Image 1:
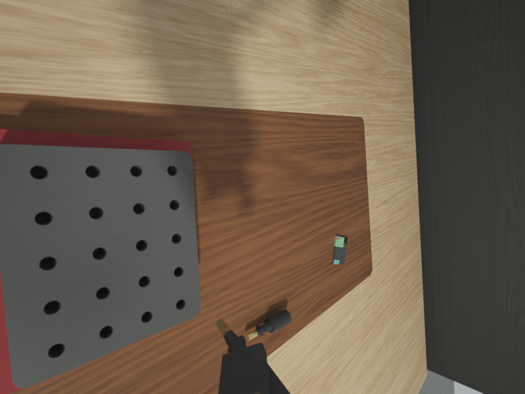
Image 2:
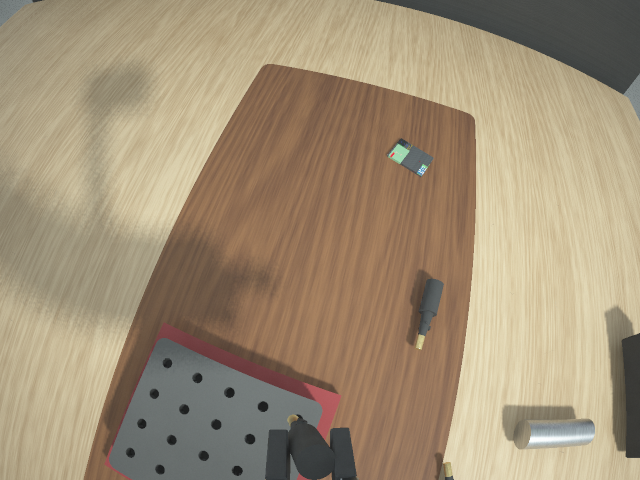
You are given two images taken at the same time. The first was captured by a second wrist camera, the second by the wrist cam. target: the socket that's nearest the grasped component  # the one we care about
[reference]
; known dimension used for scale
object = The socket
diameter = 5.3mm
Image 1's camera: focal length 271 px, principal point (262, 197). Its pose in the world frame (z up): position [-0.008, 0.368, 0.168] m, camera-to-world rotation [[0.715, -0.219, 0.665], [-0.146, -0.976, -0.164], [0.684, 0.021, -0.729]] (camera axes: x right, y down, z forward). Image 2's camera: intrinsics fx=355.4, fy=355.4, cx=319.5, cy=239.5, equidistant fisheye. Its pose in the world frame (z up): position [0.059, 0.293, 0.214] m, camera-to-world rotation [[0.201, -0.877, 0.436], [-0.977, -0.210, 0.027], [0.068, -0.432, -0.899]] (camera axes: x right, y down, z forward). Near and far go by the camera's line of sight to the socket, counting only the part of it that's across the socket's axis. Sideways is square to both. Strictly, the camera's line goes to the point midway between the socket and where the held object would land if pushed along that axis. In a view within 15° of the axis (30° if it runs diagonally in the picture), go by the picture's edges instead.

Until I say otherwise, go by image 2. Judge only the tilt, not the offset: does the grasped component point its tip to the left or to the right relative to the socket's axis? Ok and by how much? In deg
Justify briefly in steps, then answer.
Tip at (293, 419)
30 mm back along its center line: (306, 444)
If it were straight, that would be at (292, 424)
The difference has a component of 13.9 px to the right
At about 3.03 px/mm, that's 13.9 / 3.03 = 4.6 mm
Its back end leans asin(4.6 / 30) = 9° that way, so its tip points to the left
So: Left, 9°

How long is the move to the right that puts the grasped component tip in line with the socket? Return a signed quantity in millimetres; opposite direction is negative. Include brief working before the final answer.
Tip at (293, 419), socket at (297, 419)
Gap along the axis ≈ 37.6 mm
Pushed straight in, it lands at (293, 415)
Its miss has a component of 4.1 px to the left
Scale that way ≈ 1.95 px/mm
Offset = 4.1 / 1.95 = 2.1 mm
So: 2.1

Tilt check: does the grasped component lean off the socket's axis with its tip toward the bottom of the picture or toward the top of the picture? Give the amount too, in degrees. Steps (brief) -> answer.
Tip at (293, 419)
30 mm back along its center line: (306, 444)
If it were straight, that would be at (292, 424)
The difference has a component of 20.0 px toward the bottom of the picture
At about 2.87 px/mm, that's 20.0 / 2.87 = 7.0 mm
Its back end leans asin(7.0 / 30) = 13° that way, so its tip points toward the top of the picture
So: Up, 13°
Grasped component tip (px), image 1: (220, 322)
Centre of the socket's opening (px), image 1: (180, 304)
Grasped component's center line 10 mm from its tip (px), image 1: (229, 336)
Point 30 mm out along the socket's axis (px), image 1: (209, 323)
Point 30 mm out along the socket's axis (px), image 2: (297, 423)
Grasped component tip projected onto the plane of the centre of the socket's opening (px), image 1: (182, 299)

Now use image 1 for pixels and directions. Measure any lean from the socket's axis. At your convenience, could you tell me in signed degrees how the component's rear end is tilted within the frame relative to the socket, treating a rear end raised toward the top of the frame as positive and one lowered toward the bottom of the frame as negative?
-16°

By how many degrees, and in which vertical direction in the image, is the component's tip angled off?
16° up
